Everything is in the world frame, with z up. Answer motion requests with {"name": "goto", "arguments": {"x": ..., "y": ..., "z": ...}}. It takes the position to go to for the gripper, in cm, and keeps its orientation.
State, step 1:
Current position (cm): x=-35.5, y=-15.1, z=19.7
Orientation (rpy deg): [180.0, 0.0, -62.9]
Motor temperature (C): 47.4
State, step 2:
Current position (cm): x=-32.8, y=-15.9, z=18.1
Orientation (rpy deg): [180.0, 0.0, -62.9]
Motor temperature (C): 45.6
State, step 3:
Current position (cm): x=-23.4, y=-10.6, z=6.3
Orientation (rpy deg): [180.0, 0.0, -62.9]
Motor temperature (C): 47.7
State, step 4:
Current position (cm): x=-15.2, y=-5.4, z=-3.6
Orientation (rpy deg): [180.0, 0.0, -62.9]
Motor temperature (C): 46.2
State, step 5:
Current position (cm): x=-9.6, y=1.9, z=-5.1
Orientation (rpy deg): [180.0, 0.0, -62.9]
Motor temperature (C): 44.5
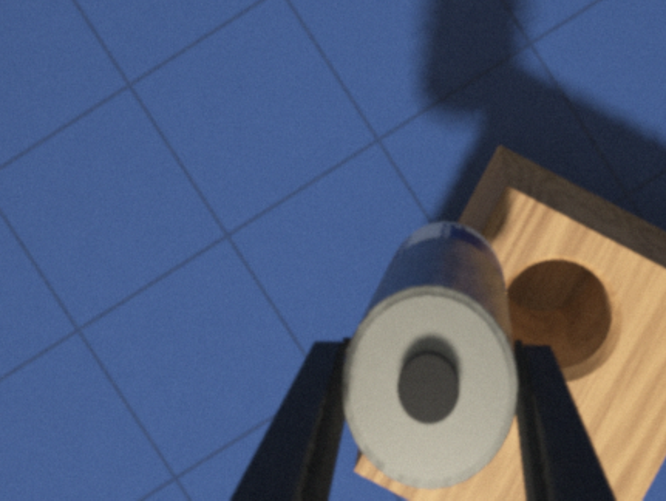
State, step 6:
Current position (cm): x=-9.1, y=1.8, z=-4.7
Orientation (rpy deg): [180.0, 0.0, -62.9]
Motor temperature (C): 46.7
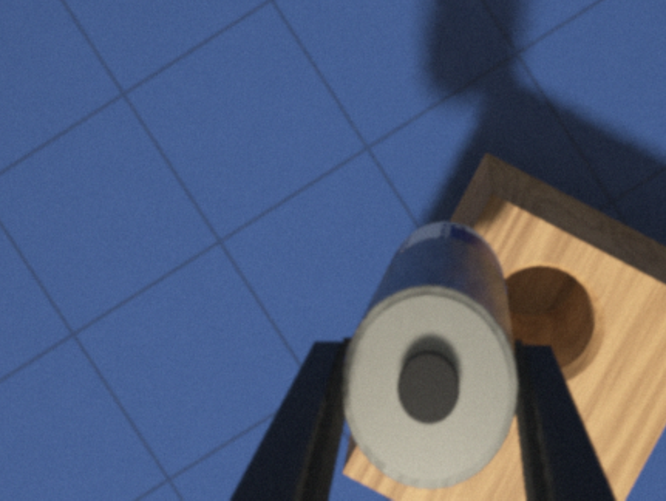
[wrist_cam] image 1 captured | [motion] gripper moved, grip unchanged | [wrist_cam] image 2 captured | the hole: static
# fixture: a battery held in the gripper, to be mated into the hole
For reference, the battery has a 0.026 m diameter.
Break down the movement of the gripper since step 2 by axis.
x=23.7, y=17.7, z=-22.8
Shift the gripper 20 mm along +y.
{"name": "goto", "arguments": {"x": -9.1, "y": 3.8, "z": -4.7}}
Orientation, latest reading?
[180.0, 0.0, -62.9]
